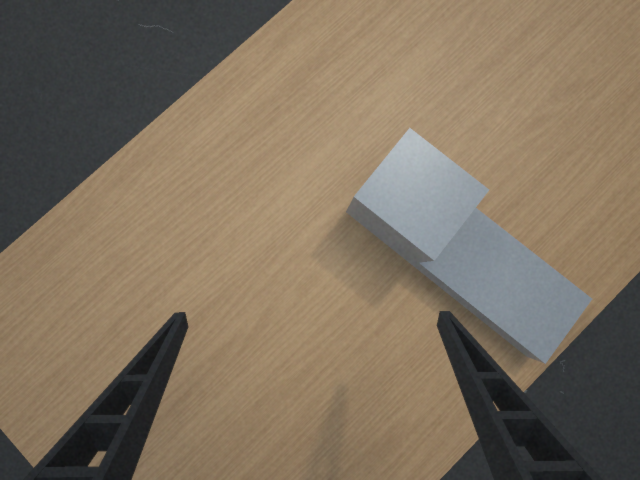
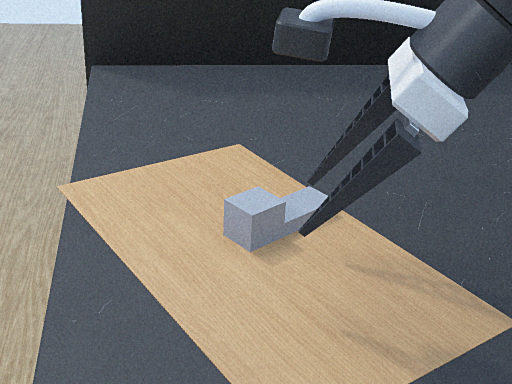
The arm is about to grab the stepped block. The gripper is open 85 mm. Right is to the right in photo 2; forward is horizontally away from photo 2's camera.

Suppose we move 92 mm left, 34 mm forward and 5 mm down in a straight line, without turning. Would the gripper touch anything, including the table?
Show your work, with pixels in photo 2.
Path of the gripper's tip: [306, 206] to [198, 188]
Height above the table: 63 mm to 57 mm
Nothing is in the way.
Answer: No.
